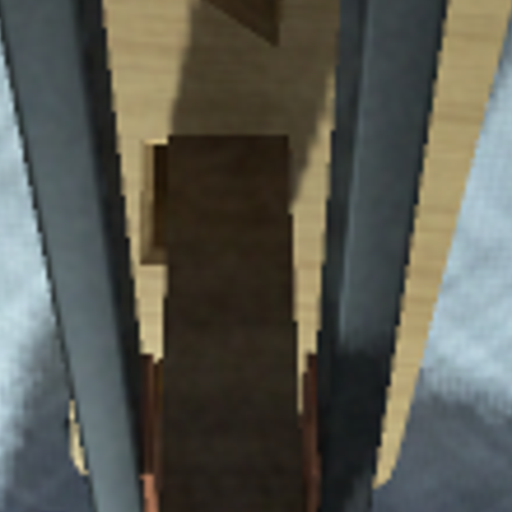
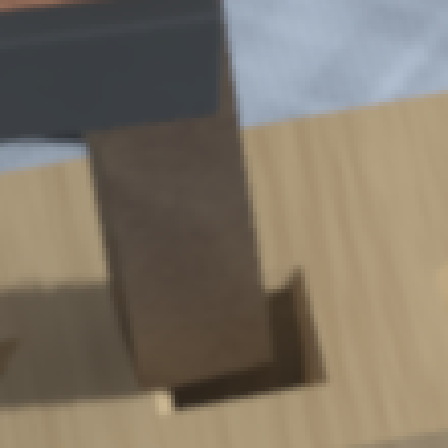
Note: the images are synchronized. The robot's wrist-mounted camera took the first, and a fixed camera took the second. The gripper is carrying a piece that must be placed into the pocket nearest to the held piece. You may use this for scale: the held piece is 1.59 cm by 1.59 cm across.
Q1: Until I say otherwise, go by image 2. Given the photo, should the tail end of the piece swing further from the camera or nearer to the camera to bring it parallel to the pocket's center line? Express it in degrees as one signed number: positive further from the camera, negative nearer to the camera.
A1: 1

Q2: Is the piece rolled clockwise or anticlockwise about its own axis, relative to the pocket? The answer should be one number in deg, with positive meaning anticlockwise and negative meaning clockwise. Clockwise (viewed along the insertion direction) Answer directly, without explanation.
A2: 5

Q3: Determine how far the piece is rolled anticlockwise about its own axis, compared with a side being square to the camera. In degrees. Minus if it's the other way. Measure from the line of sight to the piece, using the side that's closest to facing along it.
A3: 7

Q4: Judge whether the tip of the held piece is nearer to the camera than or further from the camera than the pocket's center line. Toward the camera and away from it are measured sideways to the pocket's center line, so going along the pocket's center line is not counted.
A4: Further

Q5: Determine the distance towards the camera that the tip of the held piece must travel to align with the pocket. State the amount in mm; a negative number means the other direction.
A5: 1.8

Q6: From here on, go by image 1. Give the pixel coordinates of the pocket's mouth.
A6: (212, 209)

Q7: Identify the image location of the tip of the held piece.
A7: (229, 185)

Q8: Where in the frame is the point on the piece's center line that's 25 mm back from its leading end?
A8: (230, 314)

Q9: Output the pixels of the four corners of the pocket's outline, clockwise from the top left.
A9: (154, 151), (278, 160), (266, 262), (151, 255)

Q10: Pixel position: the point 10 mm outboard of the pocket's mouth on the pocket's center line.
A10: (214, 258)

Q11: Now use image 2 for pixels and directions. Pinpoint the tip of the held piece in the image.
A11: (192, 331)

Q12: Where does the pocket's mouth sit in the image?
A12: (231, 338)

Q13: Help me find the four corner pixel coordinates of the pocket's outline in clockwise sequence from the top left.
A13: (151, 302), (289, 276), (312, 375), (171, 402)

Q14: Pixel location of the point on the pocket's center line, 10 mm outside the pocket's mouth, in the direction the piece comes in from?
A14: (221, 279)

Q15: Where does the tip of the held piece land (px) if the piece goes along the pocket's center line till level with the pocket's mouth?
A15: (192, 333)

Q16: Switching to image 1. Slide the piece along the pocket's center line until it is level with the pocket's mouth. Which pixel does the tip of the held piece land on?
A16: (229, 183)

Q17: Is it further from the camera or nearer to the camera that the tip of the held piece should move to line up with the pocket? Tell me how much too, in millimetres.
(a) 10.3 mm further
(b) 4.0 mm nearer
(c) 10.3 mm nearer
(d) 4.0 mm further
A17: d

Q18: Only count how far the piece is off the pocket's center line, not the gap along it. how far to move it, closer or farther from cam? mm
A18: farther, 4.0 mm
